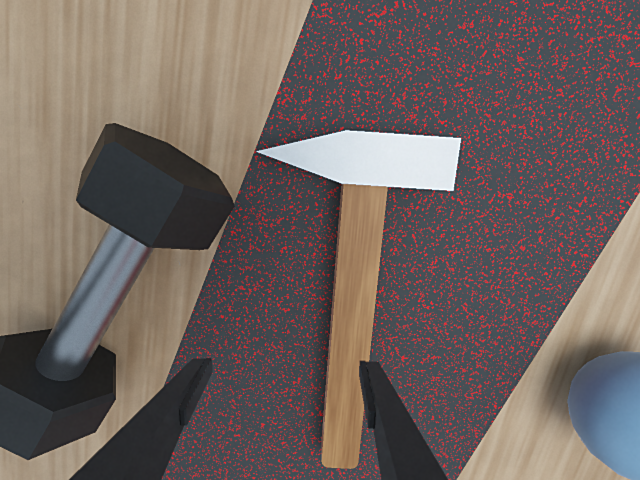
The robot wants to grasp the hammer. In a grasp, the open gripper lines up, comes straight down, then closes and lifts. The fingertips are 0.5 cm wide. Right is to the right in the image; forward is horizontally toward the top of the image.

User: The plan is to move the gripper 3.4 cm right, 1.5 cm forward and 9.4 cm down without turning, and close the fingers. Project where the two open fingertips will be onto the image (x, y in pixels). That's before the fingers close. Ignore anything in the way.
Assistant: [318, 246] and [403, 247]

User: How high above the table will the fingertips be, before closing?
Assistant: 1.6 cm

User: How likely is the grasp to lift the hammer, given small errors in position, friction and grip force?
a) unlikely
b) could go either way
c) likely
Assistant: b

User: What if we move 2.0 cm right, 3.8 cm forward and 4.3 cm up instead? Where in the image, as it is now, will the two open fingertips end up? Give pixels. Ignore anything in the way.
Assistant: [240, 312] and [492, 316]

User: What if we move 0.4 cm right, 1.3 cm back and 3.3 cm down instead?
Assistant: [245, 347] and [359, 349]
